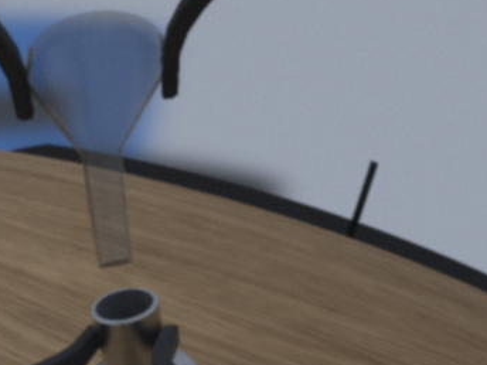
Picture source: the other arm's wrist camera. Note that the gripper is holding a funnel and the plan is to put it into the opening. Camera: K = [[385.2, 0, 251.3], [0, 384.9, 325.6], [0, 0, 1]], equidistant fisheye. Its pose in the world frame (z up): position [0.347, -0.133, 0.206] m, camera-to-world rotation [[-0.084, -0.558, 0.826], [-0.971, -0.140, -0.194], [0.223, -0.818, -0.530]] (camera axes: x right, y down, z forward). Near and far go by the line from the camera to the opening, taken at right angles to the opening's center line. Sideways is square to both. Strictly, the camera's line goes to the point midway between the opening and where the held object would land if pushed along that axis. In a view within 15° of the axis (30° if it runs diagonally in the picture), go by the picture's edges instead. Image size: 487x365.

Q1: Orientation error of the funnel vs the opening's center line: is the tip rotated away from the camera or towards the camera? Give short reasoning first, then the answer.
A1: If it were straight, the funnel would be seen about 67° from end-on
It's seen about 96° from end-on
Its back end leans 96 - 67 = 29° away from the camera, so its tip points towards the camera
Answer: towards
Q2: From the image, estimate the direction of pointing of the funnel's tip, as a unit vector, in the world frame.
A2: [-0.47, -0.32, -0.82]
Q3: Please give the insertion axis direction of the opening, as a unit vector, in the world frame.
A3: [0.00, -0.22, -0.97]
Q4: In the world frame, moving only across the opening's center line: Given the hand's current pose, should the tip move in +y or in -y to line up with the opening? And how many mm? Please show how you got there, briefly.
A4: Move right ≈ 0.3 mm, along [0.29, -0.93, 0.21]
Move away from the camera ≈ -1.5 mm, along [0.96, 0.29, -0.07]
y: 0.3 × -0.93 + -1.5 × 0.29 = -0.7 mm
Answer: 0.7 mm -y
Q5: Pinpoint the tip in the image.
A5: x=115, y=264
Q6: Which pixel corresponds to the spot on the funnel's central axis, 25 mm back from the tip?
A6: x=105, y=191
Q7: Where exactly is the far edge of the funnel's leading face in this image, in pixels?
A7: x=116, y=266
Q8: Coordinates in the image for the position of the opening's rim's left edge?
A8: x=95, y=310
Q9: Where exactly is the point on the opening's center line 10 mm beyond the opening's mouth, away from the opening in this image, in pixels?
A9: x=119, y=277
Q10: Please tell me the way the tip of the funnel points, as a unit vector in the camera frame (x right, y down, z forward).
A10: [0.17, 0.98, 0.11]
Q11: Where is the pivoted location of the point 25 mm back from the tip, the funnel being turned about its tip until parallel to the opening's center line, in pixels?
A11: x=104, y=189
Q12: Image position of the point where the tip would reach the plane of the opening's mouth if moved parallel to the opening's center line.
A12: x=122, y=302
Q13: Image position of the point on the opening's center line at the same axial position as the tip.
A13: x=117, y=266
